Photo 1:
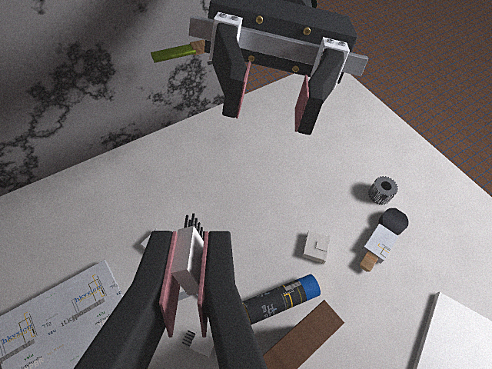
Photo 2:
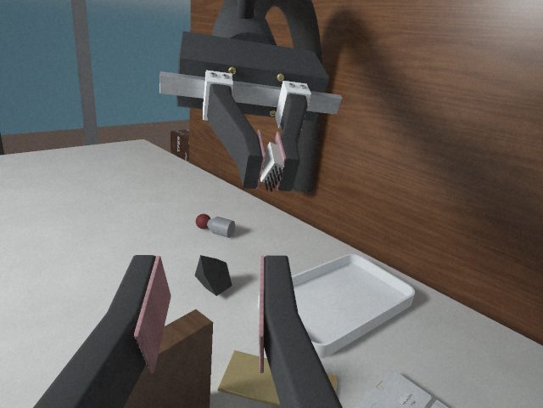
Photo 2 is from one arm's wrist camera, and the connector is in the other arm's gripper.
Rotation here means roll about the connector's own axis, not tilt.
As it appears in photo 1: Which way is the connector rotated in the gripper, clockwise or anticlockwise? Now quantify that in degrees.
anticlockwise, 19 deg

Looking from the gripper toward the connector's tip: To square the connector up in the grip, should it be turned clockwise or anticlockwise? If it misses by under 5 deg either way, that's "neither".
clockwise

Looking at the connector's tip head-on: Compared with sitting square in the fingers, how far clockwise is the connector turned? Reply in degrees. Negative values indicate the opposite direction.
19

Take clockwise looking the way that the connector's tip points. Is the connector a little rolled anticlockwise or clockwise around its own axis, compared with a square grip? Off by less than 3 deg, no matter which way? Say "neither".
anticlockwise
